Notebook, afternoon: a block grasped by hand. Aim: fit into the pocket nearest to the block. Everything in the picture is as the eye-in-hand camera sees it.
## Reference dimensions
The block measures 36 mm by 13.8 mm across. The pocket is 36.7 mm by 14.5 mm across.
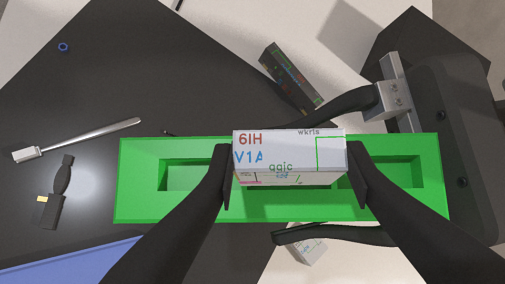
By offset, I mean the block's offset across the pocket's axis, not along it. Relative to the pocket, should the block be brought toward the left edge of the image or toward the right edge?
It should be brought toward the right edge.

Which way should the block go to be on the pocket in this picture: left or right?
right

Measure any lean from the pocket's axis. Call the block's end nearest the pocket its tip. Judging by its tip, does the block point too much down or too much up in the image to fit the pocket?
down

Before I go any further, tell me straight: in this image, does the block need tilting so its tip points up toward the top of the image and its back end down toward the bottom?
Yes

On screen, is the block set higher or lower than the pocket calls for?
higher

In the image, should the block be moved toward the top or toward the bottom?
Bottom

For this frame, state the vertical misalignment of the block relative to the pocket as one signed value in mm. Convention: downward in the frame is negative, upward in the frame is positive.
+0.7 mm
